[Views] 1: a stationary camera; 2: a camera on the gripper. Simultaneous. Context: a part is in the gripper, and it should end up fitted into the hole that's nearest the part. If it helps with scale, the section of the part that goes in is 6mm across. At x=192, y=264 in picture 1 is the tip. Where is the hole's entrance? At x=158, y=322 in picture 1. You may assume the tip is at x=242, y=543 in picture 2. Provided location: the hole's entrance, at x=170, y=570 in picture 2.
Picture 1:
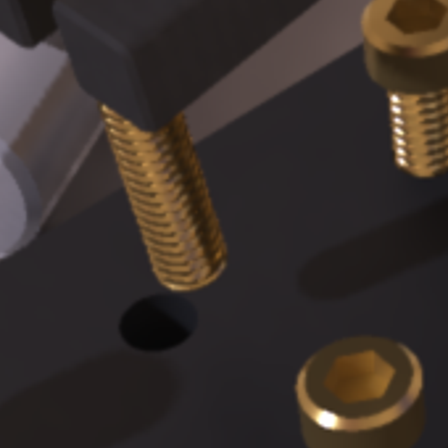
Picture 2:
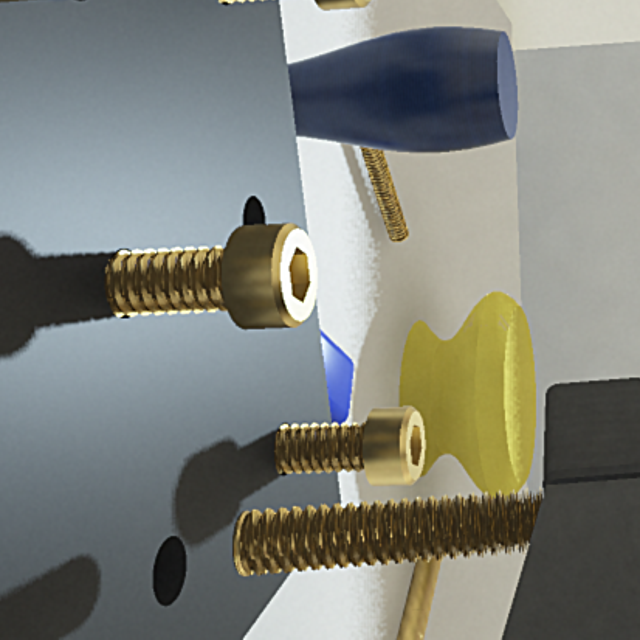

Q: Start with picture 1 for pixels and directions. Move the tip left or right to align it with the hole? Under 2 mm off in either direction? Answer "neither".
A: left
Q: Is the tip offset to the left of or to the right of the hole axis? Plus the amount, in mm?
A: right, 3.3 mm
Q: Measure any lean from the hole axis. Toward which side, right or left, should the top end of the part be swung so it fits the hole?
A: right
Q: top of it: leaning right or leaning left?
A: left
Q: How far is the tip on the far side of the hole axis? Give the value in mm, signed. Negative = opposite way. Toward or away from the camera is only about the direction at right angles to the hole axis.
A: -2.3
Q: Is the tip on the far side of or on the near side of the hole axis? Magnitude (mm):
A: near side, 2.3 mm
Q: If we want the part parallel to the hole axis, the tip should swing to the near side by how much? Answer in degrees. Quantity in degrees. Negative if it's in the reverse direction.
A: +3.4
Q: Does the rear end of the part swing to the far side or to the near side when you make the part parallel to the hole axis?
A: far side
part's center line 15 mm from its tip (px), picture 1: x=153, y=145
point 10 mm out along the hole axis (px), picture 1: x=145, y=239
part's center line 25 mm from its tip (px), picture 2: x=512, y=522
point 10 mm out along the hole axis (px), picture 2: x=270, y=569
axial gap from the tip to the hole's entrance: 8.5 mm
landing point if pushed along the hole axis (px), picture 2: x=155, y=545
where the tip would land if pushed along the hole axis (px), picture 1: x=202, y=334
